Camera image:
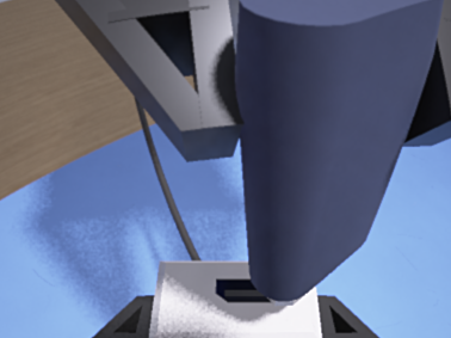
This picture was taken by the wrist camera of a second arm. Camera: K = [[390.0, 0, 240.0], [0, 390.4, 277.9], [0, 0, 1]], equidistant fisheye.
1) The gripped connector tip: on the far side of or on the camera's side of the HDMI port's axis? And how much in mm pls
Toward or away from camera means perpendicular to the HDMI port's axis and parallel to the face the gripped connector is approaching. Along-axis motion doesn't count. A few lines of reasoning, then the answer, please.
Tip at (305, 278), HDMI port at (256, 290)
Gap along the axis ≈ 6.5 mm
Pushed straight in, it lands at (300, 299)
Its miss has a component of 2.1 px towards the camera
Scale that way ≈ 4.77 px/mm
Offset = 2.1 / 4.77 = 0.4 mm
=> camera's side, 0.4 mm

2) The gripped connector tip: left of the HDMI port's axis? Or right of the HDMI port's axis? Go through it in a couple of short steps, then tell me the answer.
Tip at (305, 278), HDMI port at (256, 290)
Gap along the axis ≈ 6.5 mm
Pushed straight in, it lands at (300, 299)
Its miss has a component of 44.7 px right
Scale that way ≈ 5.65 px/mm
Offset = 44.7 / 5.65 = 7.9 mm
=> right

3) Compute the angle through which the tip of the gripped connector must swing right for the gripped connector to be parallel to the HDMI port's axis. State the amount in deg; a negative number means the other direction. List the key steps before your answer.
Tip at (305, 278)
30 mm back along its center line: (331, 141)
If it were straight, that would be at (339, 117)
The difference has a component of 7.4 px left
At about 9.69 px/mm, that's 7.4 / 9.69 = 0.8 mm
Its rear end leans asin(0.8 / 30) = 2° that way, so its tip points right
=> -2

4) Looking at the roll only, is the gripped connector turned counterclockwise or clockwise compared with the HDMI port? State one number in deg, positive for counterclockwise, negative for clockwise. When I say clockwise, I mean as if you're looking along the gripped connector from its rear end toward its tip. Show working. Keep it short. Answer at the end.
Across its tip, its midline runs from (295, 269) to (314, 287)
Matched to the HDMI port, that would run from (304, 266) to (306, 291)
So it's rolled about 39° counterclockwise
=> 39

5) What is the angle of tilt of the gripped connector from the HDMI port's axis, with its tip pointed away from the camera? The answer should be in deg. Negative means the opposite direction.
8

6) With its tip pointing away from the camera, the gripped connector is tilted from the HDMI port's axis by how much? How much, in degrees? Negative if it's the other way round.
8

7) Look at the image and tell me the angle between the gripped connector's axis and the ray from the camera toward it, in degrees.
27°

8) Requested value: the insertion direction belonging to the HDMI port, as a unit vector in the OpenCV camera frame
[0.00, 0.57, 0.82]

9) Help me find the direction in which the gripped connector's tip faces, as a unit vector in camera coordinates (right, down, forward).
[0.05, 0.45, 0.89]

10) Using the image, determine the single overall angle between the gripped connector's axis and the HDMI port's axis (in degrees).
8°
